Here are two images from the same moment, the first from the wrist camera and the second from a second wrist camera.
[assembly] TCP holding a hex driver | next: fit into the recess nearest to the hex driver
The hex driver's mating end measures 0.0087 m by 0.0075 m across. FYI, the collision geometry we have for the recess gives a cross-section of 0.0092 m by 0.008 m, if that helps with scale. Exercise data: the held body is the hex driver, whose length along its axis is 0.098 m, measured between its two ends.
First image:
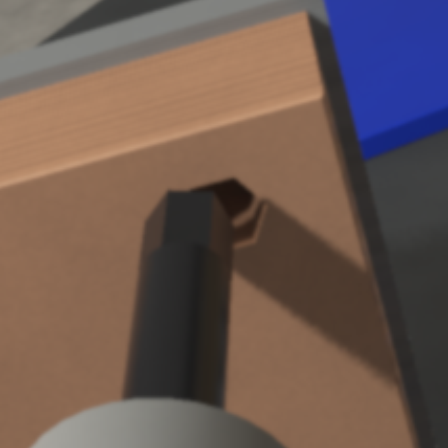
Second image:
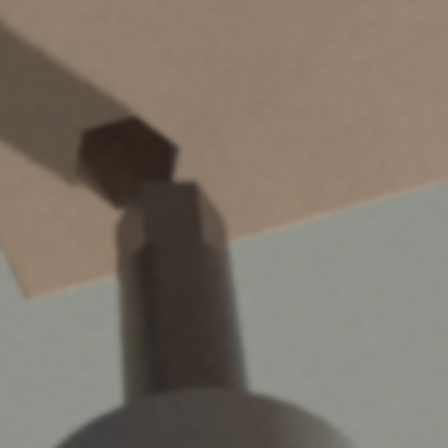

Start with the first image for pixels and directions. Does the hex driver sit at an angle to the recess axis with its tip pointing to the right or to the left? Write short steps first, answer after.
Tip at (189, 221)
30 mm back along its center line: (171, 425)
If it were straight, that would be at (196, 412)
The difference has a component of 26.7 px to the left
At about 12.42 px/mm, that's 26.7 / 12.42 = 2.1 mm
Its rear end leans asin(2.1 / 30) = 4° that way, so its tip points to the right
Answer: right

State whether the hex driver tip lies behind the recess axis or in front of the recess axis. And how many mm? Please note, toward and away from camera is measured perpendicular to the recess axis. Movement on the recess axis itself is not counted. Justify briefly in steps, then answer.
The first image: tip at (189, 221), recess at (222, 216)
The second image: tip at (169, 220), recess at (126, 163)
Let g be the gap along the axis, d the offset away from the first image's camera, and s the offset to the right in the first image
s ≈ -3.3 mm
In the first image it looks 0.2 mm out along the axis: 0.51 g + 0.86 d + 0.02 s = 0.2
In the second image it looks 4.2 mm out along the axis: 0.51 g - 0.84 d + 0.16 s = 4.2
Solving: g = 4.9 mm, d = -2.6 mm
Answer: in front, 2.6 mm

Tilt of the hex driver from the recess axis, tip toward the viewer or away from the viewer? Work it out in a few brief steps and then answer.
If it were straight, the hex driver would be seen about 31° from end-on
It's seen about 33° from end-on
Its rear end leans 33 - 31 = 2° away from the viewer, so its tip points toward the viewer
Answer: toward

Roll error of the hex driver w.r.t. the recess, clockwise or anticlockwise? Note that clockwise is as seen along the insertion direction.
clockwise
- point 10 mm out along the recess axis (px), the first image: (226, 270)
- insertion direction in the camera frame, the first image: [0.03, -0.59, 0.81]
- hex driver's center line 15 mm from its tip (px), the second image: (179, 322)
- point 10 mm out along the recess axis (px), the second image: (121, 230)
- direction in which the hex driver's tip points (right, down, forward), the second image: [-0.09, -0.51, 0.85]
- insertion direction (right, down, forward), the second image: [-0.03, -0.56, 0.83]
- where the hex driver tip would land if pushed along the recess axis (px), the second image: (170, 187)
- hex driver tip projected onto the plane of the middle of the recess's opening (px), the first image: (188, 195)
